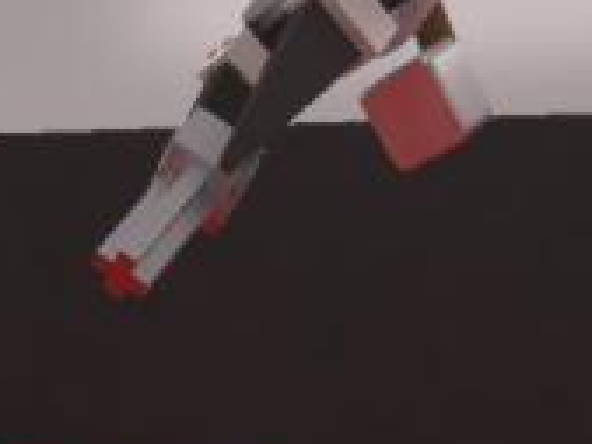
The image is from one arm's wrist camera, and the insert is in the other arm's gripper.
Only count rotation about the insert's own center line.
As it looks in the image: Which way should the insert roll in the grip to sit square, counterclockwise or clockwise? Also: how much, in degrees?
Clockwise, 23 degrees

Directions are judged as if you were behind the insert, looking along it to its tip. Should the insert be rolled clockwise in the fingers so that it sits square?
No
